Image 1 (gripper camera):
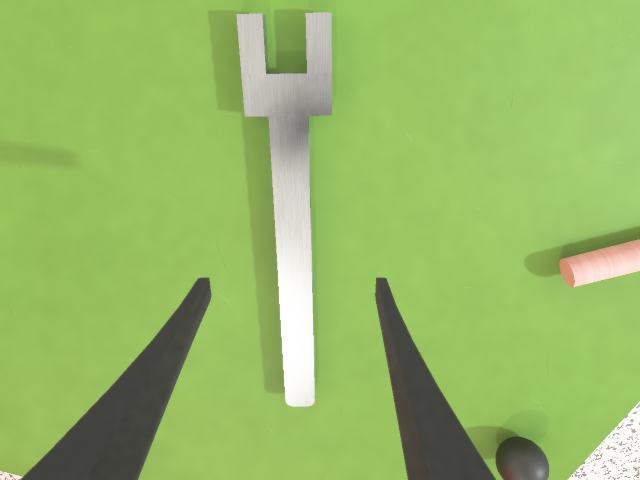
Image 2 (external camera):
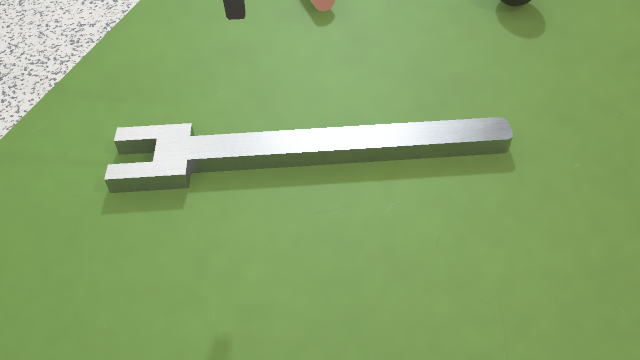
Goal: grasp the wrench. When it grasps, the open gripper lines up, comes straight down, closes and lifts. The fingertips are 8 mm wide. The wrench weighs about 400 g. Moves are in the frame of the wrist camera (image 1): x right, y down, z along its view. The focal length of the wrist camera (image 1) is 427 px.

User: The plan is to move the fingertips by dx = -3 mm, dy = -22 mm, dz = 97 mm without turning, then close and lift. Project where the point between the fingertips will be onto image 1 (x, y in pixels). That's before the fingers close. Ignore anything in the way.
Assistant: [298, 226]

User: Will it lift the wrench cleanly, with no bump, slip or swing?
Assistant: Yes.

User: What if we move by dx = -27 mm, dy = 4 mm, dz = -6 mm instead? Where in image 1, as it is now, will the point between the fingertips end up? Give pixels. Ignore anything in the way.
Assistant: [198, 303]

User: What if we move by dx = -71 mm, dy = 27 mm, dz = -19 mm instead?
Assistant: [21, 398]
